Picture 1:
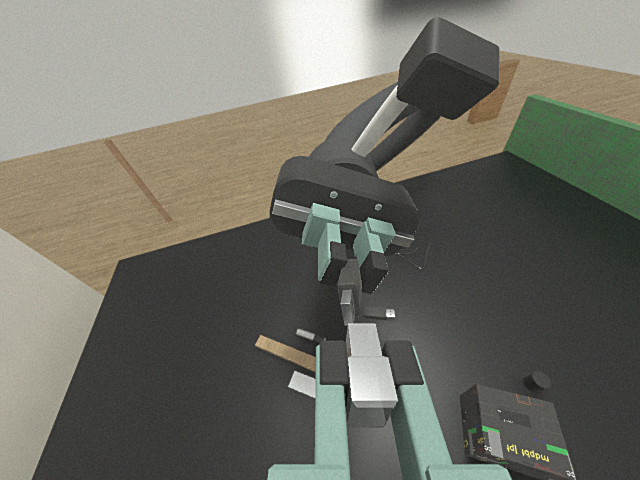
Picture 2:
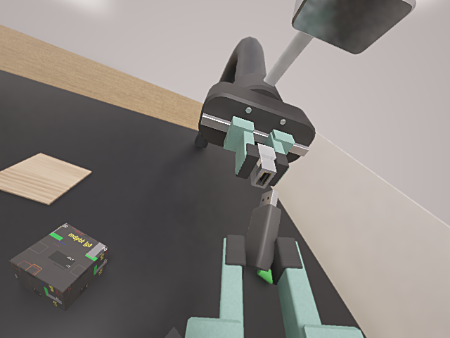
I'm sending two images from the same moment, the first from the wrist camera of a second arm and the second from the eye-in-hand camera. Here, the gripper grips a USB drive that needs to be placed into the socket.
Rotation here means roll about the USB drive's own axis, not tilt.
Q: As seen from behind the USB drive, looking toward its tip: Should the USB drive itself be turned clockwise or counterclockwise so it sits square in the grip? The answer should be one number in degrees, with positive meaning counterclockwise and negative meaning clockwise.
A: 27.8
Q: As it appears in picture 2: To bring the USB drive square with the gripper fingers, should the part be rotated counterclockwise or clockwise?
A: Counterclockwise
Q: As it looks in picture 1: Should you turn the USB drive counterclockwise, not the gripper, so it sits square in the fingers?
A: No
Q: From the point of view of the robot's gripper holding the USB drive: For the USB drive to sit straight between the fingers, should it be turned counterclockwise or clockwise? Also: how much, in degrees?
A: 27.8 degrees counterclockwise
